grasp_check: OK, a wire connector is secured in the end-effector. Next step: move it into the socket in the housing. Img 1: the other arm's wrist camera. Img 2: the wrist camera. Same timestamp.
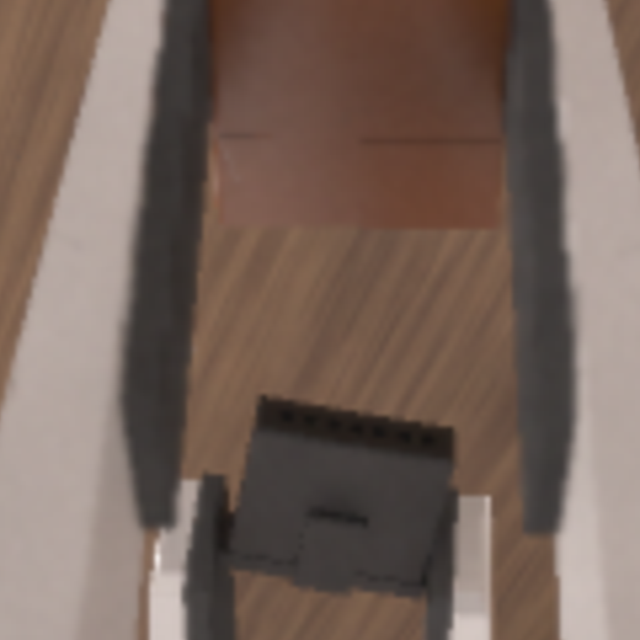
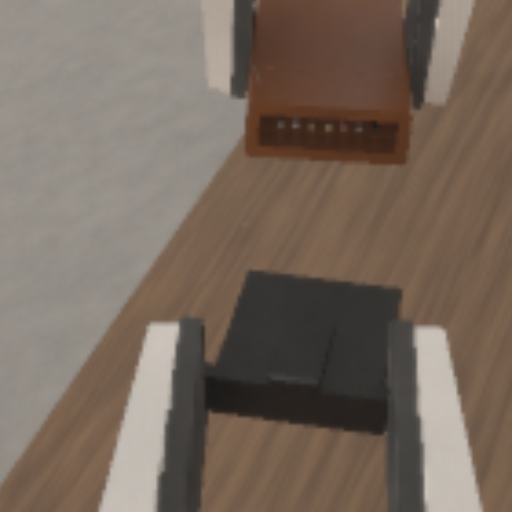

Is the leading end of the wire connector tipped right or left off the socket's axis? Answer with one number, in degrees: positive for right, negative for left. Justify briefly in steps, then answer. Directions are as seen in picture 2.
Leading end at (324, 293)
10 mm back along its center line: (308, 353)
If it were straight, that would be at (324, 355)
The difference has a component of 16.2 px left
At about 9.58 px/mm, that's 16.2 / 9.58 = 1.7 mm
Its back end leans asin(1.7 / 10) = 10° that way, so its leading end points right
Answer: 10

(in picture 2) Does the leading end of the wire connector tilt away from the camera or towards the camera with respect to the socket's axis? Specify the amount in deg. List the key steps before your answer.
Leading end at (324, 293)
10 mm back along its center line: (308, 353)
If it were straight, that would be at (324, 355)
The difference has a component of 0.9 px towards the camera
At about 6.99 px/mm, that's 0.9 / 6.99 = 0.1 mm
Its back end leans asin(0.1 / 10) = 1° that way, so its leading end points away from the camera
Answer: 1° away

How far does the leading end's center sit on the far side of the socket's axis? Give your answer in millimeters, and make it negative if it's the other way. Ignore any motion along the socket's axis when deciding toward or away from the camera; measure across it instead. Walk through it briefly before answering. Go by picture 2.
Picture 2: leading end at (324, 293), socket at (327, 134)
Picture 1: leading end at (357, 428), socket at (358, 192)
Let g be the gap along the axis, d the offset away from picture 2's camera, and s the offset to the right in picture 2
s ≈ -0.3 mm
In picture 2 it looks 17.4 mm out along the axis: 0.56 g + 0.83 d = 17.4
In picture 1 it looks 19.9 mm out along the axis: 0.77 g - 0.64 d + 0.05 s = 19.9
Solving: g = 27.7 mm, d = 2.3 mm
Answer: 2.3

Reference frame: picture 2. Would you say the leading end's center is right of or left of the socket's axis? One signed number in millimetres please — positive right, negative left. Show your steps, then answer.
Leading end at (324, 293), socket at (327, 134)
Gap along the axis ≈ 27.7 mm
Pushed straight in, it lands at (325, 149)
Its miss has a component of 2.4 px left
Scale that way ≈ 8.01 px/mm
Offset = 2.4 / 8.01 = 0.3 mm
Answer: -0.3

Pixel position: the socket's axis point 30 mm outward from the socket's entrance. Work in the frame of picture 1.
(358, 465)

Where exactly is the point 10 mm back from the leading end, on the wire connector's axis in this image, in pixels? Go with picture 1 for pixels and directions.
(337, 505)

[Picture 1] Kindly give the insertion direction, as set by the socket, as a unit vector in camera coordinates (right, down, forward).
[0.01, -0.88, -0.48]

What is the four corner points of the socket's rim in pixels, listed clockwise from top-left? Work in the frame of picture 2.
(259, 114), (398, 122), (394, 154), (257, 146)

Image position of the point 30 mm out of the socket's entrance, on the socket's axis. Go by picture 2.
(327, 291)

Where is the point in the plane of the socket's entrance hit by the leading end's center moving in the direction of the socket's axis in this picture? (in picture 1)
(357, 174)
